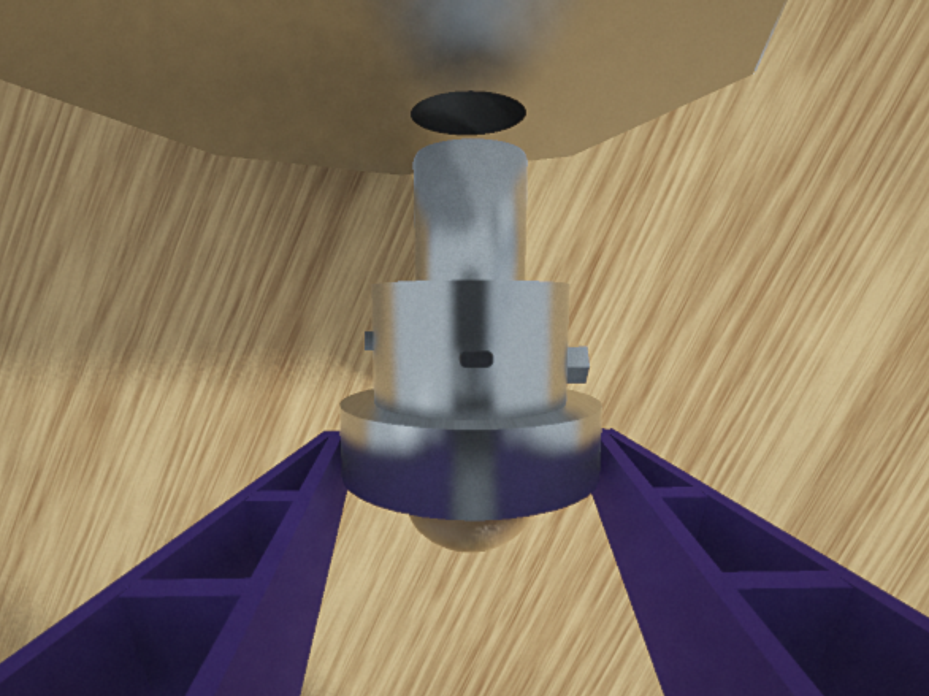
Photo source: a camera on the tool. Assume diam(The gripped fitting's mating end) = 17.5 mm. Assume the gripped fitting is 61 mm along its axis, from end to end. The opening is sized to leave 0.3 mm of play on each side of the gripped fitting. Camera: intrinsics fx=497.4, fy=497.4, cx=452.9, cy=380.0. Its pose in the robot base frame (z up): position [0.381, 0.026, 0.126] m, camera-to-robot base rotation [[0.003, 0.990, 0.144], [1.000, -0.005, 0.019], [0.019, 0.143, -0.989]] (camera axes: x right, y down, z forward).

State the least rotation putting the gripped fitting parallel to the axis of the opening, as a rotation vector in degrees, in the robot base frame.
[0, 0, 0]

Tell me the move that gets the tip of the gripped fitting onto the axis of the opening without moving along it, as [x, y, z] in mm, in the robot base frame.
[0.0, -0.2, -2.5]

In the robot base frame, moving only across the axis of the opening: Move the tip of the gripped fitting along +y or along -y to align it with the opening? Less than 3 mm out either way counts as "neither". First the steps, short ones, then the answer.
Move right ≈ -0.3 mm, along [0.00, 1.00, 0.05]
Move to the far side ≈ 2.5 mm, along [0.00, 0.05, -1.00]
y: -0.3 × 1.0 + 2.5 × 0.05 = -0.2 mm
Final answer: neither

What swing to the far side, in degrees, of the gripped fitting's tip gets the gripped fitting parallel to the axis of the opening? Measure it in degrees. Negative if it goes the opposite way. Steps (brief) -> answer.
If it were straight, the gripped fitting would be seen about 74° from end-on
It's seen about 74° from end-on
Its tail end leans 74 - 74 = 0°
Final answer: 0

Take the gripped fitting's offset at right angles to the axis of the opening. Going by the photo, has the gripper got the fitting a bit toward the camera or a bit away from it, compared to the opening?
A bit toward the camera, 2.5 mm.

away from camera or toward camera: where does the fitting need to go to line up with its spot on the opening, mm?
away from camera, 2.5 mm
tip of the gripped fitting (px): (470, 156)
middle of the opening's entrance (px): (468, 115)
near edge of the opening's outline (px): (468, 90)
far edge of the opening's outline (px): (468, 135)
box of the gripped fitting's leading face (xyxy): [416, 138, 524, 171]
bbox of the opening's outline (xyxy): [410, 90, 526, 135]
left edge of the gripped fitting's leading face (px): (416, 157)
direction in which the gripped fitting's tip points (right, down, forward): [0.00, -0.99, -0.14]
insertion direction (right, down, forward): [0.00, -0.99, -0.14]
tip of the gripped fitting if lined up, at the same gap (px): (468, 161)
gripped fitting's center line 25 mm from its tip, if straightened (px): (469, 321)
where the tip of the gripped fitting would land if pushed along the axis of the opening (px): (470, 109)
